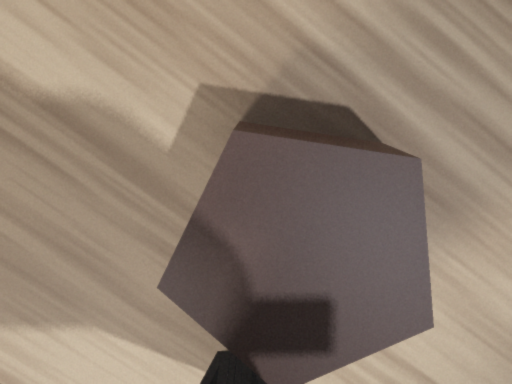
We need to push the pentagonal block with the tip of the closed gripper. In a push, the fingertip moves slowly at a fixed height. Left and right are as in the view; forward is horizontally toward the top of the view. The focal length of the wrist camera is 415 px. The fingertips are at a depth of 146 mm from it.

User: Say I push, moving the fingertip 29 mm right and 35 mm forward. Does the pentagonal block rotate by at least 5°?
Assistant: Yes.
